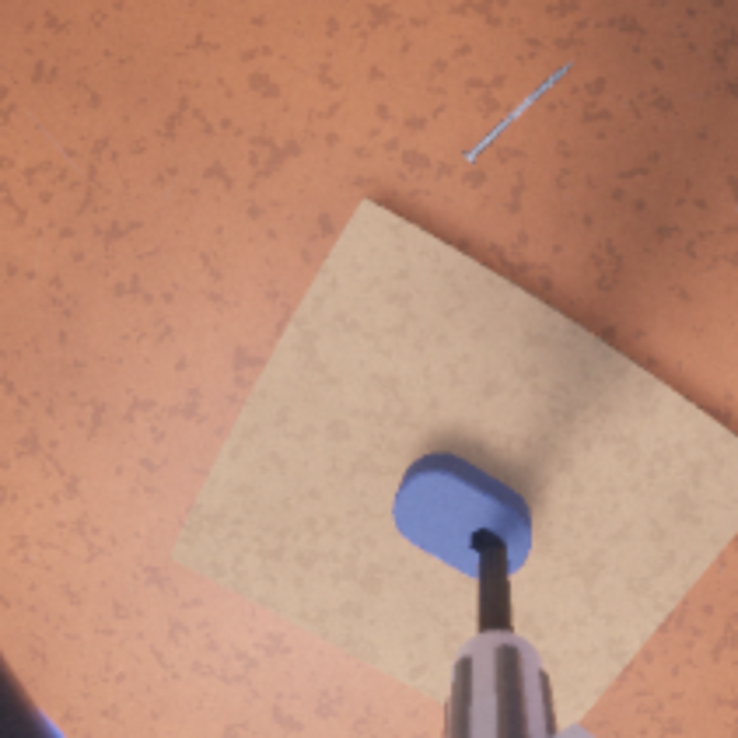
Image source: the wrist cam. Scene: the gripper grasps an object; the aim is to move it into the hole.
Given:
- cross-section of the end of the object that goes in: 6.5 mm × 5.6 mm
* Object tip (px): (492, 546)
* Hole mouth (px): (483, 541)
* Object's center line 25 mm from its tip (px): (494, 584)
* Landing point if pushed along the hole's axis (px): (492, 545)
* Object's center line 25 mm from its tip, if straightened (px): (489, 592)
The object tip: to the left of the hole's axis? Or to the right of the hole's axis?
Right
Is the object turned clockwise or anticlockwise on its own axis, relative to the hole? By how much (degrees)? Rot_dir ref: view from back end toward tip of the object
Hard to tell from this view: somewhere between 43° clockwise and 11° clockwise. I'd look again from closer, or from another side.
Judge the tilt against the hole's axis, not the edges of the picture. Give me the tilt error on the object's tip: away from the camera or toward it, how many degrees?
Away from the camera, 4°
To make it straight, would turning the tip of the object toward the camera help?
Yes
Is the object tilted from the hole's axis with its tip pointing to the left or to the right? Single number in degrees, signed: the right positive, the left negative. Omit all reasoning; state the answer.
-2
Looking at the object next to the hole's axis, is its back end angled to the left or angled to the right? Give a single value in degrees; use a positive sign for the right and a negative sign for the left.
+2
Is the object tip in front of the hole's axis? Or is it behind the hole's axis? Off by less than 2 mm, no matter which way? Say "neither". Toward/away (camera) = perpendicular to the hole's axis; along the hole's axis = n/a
neither
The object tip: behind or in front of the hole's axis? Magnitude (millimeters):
0.9 mm behind
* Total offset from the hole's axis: 2.4 mm
